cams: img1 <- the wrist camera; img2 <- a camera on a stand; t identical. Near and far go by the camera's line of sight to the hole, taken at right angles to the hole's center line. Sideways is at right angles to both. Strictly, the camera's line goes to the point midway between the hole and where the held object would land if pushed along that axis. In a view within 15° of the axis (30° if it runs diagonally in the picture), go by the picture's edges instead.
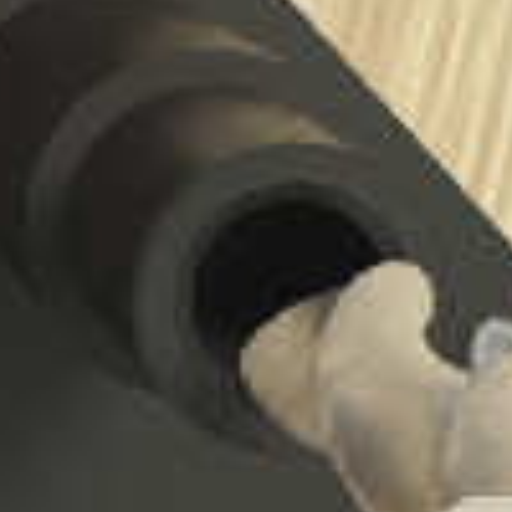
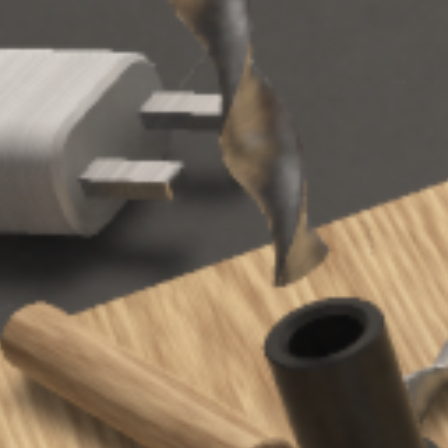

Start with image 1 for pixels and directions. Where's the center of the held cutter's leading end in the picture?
(336, 335)

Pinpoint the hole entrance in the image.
(294, 300)

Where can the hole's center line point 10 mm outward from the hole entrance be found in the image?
(333, 334)

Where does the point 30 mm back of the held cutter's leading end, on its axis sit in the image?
(481, 460)

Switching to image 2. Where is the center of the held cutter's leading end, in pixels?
(301, 266)

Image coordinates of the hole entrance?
(323, 331)

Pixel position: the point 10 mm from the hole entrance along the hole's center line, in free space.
(302, 270)

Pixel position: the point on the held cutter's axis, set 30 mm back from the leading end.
(235, 73)

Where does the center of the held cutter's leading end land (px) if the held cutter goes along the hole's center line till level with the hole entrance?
(323, 330)

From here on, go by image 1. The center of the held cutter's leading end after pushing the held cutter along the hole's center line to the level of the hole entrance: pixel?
(295, 299)

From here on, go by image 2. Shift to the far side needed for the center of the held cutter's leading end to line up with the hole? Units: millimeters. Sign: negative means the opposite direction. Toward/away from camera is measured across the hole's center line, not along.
-0.1
